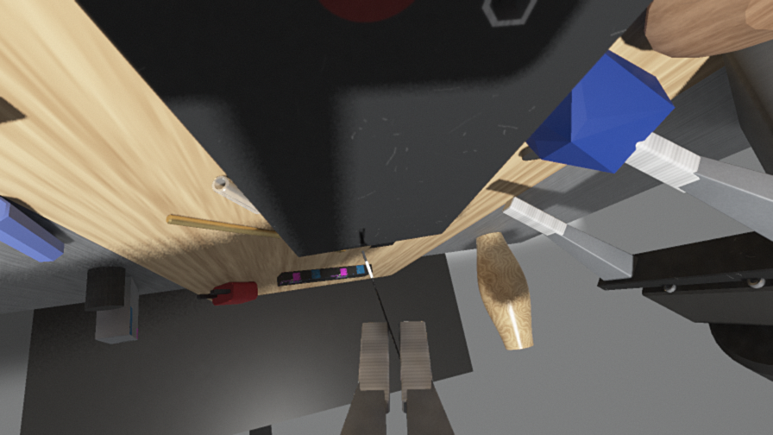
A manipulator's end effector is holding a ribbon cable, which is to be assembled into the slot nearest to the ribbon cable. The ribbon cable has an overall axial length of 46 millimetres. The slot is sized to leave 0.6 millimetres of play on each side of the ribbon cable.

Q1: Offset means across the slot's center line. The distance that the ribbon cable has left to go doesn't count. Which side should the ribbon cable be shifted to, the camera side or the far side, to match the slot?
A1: The camera side, 8 mm.
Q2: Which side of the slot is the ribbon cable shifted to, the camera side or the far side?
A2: The far side, 8 mm.
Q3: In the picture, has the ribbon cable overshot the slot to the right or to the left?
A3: It has overshot to the left.
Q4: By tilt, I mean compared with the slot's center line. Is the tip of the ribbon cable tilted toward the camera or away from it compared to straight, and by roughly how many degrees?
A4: Toward the camera, 11.8°
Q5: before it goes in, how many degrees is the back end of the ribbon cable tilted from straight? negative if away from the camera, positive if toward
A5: -11.8°
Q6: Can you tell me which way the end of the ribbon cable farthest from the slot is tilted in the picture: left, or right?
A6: Right
